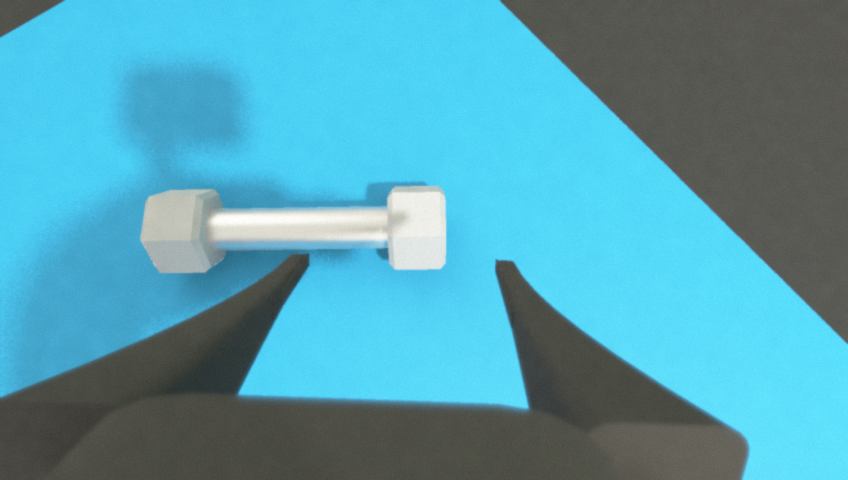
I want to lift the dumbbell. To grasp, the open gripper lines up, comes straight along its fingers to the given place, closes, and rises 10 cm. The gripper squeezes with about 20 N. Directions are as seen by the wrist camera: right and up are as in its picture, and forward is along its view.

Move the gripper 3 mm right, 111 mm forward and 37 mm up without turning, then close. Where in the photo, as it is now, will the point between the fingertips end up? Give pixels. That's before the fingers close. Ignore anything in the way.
(416, 185)

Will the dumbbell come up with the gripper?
No

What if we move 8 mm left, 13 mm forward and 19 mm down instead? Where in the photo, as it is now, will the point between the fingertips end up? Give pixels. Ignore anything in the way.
(380, 313)

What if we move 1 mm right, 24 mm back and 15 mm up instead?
(401, 212)

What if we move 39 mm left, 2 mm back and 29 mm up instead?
(284, 173)

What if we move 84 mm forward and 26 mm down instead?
(409, 307)

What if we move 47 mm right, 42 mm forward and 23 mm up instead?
(520, 203)

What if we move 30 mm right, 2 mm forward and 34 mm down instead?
(492, 362)

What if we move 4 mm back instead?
(401, 262)
